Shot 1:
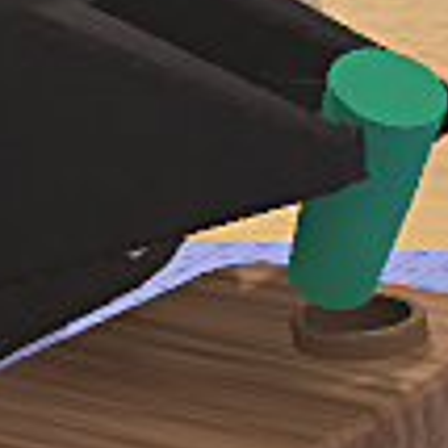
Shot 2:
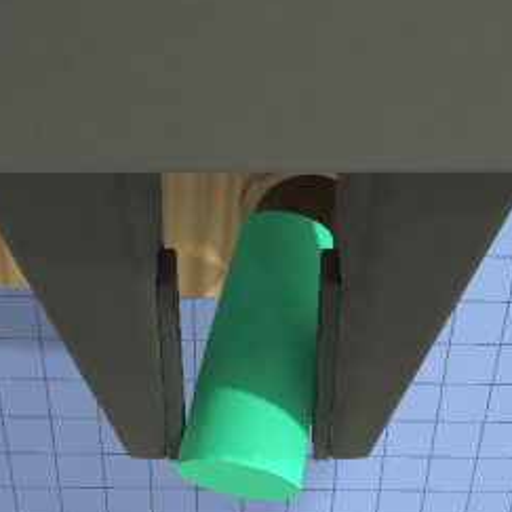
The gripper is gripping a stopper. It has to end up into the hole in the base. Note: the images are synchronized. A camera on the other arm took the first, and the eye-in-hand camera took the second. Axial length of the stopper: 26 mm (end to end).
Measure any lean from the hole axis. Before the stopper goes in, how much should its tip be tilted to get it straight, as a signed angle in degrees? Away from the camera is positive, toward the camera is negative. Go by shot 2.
+26.0°
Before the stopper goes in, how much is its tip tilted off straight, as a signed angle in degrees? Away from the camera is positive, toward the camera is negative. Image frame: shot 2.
-26.0°
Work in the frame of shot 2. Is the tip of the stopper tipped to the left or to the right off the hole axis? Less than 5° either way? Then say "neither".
right
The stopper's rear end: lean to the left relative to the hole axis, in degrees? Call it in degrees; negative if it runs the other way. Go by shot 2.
12.7
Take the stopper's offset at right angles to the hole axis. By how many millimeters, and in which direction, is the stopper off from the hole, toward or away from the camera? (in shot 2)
1.8 mm toward the camera
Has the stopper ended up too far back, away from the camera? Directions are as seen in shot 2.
No
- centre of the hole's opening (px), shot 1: (358, 313)
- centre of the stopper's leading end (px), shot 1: (331, 277)
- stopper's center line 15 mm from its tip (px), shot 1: (363, 173)
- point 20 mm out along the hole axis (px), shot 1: (346, 135)
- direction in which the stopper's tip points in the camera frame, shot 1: [-0.29, 0.70, 0.65]
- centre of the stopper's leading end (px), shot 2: (286, 235)
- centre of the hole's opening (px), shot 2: (307, 221)
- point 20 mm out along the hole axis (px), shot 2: (315, 345)
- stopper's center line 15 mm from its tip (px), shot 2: (259, 369)
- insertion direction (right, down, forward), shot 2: [0.00, -0.71, 0.70]
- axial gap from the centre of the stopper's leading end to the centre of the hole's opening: 4.7 mm
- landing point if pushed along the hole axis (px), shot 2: (285, 209)
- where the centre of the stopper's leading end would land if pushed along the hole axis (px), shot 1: (334, 318)
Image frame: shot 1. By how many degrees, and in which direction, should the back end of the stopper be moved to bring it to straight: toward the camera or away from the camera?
24.4°, away from the camera
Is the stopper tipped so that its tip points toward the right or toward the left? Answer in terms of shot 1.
Its tip points toward the left.
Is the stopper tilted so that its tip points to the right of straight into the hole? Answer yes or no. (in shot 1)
no
